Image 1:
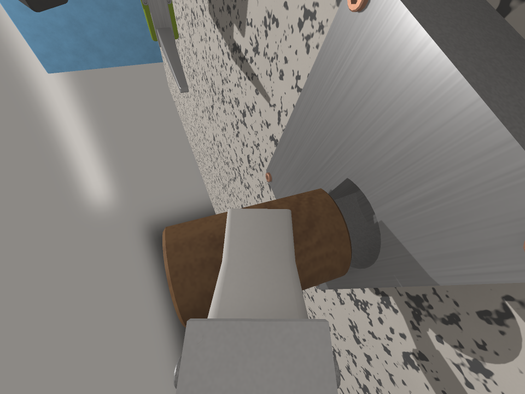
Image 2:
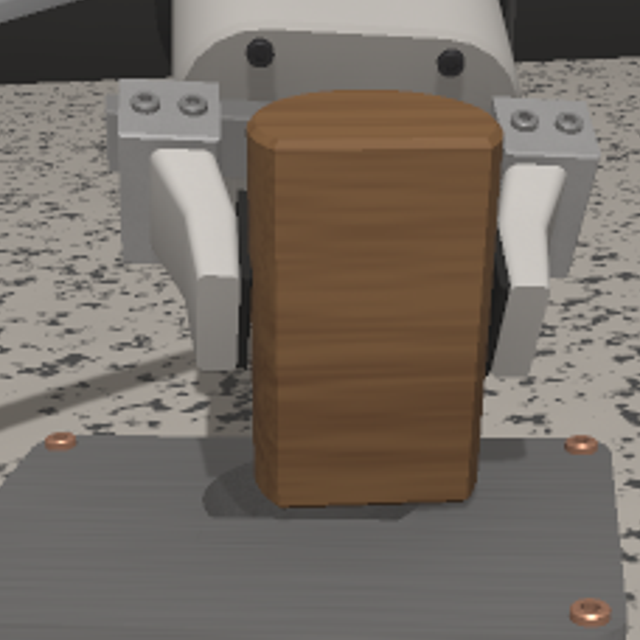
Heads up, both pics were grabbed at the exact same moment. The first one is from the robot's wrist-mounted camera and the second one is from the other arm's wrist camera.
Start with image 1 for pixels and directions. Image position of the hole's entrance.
(339, 220)

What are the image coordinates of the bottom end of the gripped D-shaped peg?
(324, 229)

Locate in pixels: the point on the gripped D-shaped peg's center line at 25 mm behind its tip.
(269, 245)

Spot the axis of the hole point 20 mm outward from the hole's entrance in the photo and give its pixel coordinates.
(296, 237)

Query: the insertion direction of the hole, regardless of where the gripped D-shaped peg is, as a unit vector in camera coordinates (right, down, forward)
[0.91, -0.28, 0.32]

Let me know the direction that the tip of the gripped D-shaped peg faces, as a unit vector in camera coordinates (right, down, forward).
[0.95, -0.23, 0.23]

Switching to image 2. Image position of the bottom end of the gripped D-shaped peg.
(365, 477)

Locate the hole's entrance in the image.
(313, 492)

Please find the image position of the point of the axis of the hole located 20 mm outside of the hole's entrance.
(307, 384)

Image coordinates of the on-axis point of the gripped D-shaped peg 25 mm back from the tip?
(369, 344)

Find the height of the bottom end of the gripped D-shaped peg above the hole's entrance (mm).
2.6

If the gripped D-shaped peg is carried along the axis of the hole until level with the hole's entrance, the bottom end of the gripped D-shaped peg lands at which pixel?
(366, 491)

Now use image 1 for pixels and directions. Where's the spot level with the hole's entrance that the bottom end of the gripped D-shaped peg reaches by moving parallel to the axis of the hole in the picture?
(329, 227)

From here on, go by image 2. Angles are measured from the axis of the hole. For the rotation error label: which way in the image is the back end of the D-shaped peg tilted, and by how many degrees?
Right, 3°

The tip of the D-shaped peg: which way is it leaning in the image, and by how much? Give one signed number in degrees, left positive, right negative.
3°

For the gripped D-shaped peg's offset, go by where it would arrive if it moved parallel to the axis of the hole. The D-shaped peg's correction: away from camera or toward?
Away from the camera.

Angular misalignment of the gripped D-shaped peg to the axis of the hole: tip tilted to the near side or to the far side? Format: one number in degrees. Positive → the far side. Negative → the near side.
6

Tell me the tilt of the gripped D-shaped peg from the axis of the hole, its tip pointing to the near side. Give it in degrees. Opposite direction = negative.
-6

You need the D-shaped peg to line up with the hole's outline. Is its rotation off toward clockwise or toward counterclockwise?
It's off toward counterclockwise.

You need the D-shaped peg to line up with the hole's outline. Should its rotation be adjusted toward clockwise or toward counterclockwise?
It should be adjusted toward clockwise.

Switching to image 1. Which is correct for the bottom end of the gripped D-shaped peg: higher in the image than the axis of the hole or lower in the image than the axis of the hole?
lower
